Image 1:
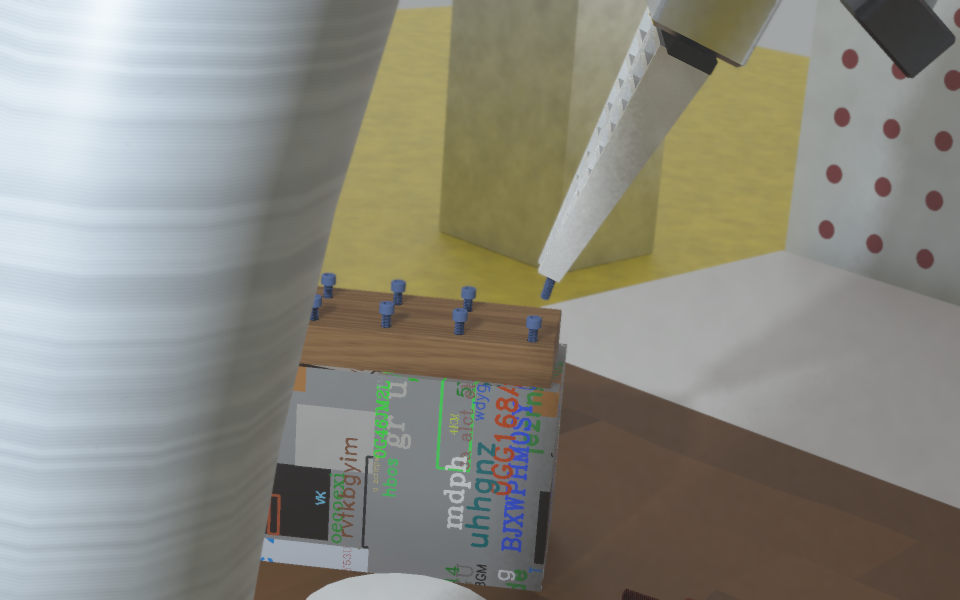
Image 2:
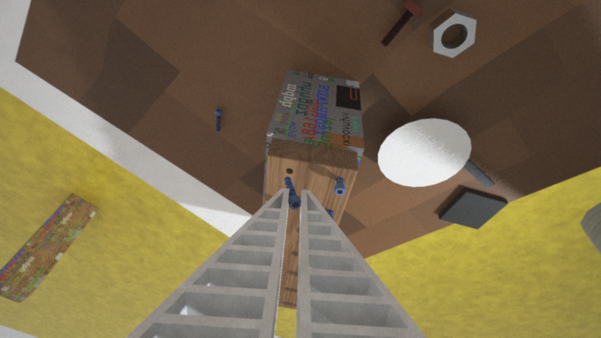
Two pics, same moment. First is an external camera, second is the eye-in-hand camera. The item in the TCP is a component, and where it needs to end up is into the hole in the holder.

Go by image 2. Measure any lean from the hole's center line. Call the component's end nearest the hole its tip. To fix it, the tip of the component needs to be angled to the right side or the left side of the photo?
It needs to be angled to the right side.
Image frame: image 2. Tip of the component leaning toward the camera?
No
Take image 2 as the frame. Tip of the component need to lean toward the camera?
Yes
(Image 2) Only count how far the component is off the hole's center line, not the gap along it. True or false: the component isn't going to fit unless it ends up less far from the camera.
False
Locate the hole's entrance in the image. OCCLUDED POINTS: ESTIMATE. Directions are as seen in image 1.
[538, 317]
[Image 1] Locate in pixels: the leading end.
[544, 297]
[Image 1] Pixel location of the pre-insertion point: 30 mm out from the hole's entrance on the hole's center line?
[543, 248]
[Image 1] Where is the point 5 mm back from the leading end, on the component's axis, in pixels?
[548, 288]
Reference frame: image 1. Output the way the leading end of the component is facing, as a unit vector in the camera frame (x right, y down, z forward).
[-0.25, 0.78, 0.57]
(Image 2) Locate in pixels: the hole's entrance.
[289, 171]
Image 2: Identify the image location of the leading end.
[287, 179]
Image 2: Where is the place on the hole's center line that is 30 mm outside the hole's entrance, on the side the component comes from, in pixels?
[281, 211]
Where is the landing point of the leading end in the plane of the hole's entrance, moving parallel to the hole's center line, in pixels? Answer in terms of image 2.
[289, 168]
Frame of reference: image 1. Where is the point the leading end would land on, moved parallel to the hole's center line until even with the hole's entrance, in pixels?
[543, 317]
